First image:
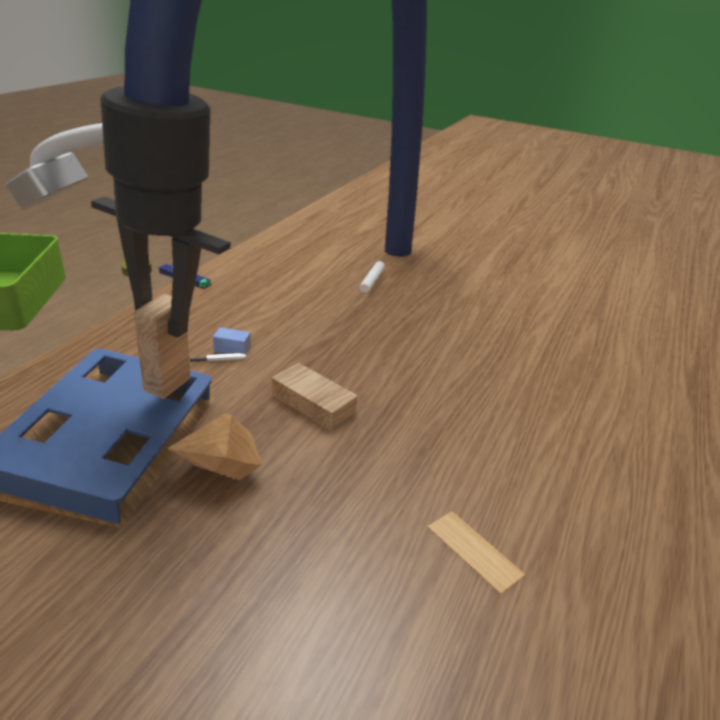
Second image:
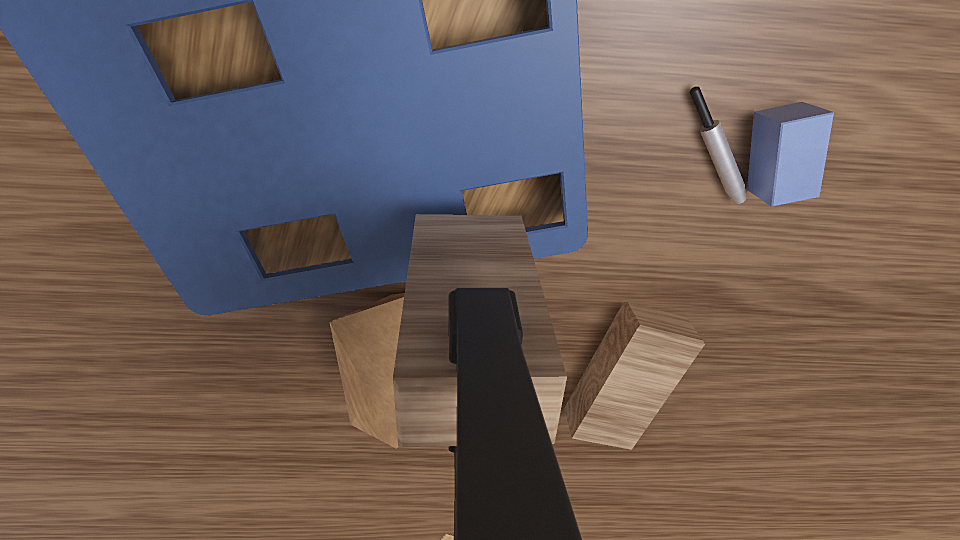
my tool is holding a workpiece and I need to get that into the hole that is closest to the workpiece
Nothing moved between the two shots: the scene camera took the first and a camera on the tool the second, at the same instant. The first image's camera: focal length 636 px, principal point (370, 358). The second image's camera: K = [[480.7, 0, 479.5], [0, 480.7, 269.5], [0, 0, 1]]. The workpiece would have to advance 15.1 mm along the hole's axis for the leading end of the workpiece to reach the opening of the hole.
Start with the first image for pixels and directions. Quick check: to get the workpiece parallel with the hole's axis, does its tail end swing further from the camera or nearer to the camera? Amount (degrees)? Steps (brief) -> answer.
If it were straight, the workpiece would be seen about 53° from end-on
It's seen about 54° from end-on
Its tail end leans 54 - 53 = 1° further from the camera, so its leading end points nearer to the camera
So: 1° nearer

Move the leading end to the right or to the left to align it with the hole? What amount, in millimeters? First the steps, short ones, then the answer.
Leading end at (167, 385), hole at (176, 386)
Gap along the axis ≈ 15.1 mm
Pushed straight in, it lands at (168, 398)
Its miss has a component of 9.1 px to the left
Scale that way ≈ 1.13 px/mm
Offset = 9.1 / 1.13 = 8.1 mm
So: 8.1 mm right

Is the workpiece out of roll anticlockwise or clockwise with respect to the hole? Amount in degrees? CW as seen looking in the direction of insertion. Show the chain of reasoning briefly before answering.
Across its leading end, its midline runs from (158, 381) to (176, 388)
Matched to the hole, that would run from (157, 383) to (177, 387)
So it's rolled about 12° clockwise
So: 12° clockwise

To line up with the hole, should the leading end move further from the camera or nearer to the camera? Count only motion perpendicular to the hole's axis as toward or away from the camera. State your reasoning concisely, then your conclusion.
The first image: leading end at (167, 385), hole at (176, 386)
The second image: leading end at (468, 240), hole at (515, 209)
Let g be the gap along the axis, d the offset away from the first image's camera, and s the offset to the right in the first image
s ≈ -8.1 mm
In the first image it looks 1.2 mm out along the axis: 0.8 g + 0.6 d = 1.2
In the second image it looks -19.7 mm across the axis (right is positive): 0.93 d + 0.38 s = -19.7
Solving: g = 14.9 mm, d = -17.9 mm
So: Further

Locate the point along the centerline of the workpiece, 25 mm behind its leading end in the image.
(165, 362)

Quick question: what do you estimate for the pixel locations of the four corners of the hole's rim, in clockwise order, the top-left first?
(174, 372), (197, 377), (178, 400), (155, 394)

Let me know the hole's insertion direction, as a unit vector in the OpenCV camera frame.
[-0.14, 0.82, 0.55]

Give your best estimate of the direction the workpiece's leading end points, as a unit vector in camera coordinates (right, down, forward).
[-0.10, 0.83, 0.55]

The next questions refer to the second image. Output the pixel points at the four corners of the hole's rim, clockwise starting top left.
(461, 191), (561, 173), (565, 226), (472, 242)

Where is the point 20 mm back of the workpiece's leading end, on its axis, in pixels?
(469, 269)

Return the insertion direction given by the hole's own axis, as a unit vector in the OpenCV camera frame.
[-0.06, -0.56, 0.82]

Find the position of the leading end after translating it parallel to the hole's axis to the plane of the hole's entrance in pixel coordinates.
(466, 221)

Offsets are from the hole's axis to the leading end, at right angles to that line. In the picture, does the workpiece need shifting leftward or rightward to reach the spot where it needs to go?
It needs shifting rightward.

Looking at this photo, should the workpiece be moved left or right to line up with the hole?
It should be moved right.
